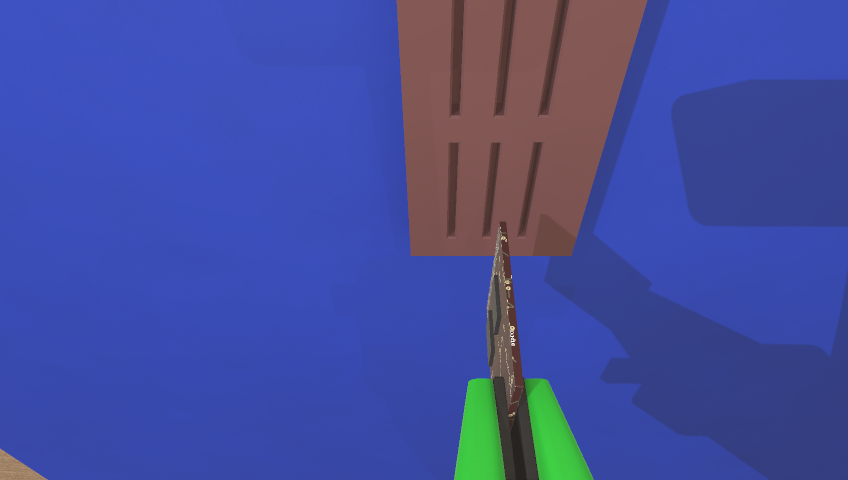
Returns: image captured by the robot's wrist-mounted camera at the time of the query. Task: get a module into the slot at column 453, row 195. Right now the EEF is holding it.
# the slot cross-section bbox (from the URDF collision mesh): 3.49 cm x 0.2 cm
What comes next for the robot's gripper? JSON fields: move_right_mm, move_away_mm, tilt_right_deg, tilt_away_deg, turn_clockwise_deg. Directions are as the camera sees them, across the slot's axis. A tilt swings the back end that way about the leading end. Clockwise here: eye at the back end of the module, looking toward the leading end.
{"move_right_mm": -10.1, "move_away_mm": -11.4, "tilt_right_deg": 1, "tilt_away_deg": 2, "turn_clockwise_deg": -1}
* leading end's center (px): (495, 267)
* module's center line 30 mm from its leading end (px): (503, 365)
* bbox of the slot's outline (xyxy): [448, 144, 458, 237]
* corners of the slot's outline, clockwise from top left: (450, 144), (458, 144), (454, 237), (448, 237)

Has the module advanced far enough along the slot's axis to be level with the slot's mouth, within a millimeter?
no
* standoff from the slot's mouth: 18 mm
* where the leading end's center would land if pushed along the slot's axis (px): (490, 221)
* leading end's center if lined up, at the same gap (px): (454, 242)
